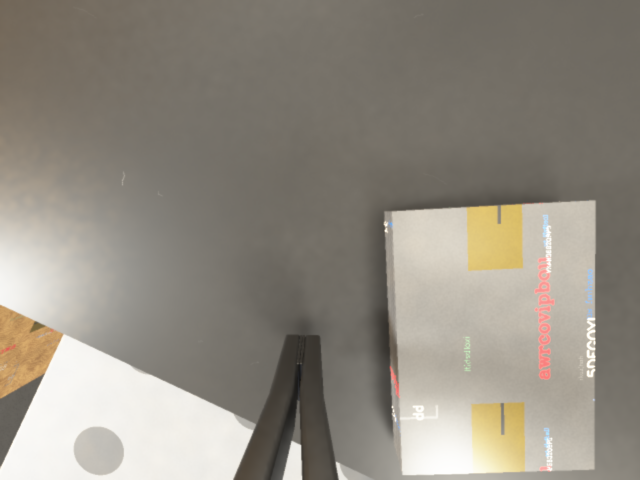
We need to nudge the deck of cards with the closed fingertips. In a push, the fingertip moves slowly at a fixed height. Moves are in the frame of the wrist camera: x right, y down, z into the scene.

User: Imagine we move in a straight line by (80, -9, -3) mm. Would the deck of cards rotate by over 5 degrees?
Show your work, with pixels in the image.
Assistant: The push goes from (303, 353) to (519, 332).
In the image, it goes mostly right.
The center of mass is at (483, 333). Projected to the push's height, it's at (488, 337).
The push's line passes through the center of mass.
Pushing right, through the center of mass, slides it with almost no turn.
Answer: No

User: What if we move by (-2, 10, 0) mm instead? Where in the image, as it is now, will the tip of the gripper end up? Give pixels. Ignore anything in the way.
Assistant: (298, 378)

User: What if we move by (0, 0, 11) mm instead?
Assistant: (304, 344)

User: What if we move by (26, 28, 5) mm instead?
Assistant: (370, 419)

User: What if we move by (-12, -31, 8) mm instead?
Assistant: (274, 270)

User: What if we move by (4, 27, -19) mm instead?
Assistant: (314, 452)

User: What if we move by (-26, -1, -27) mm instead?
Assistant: (215, 377)
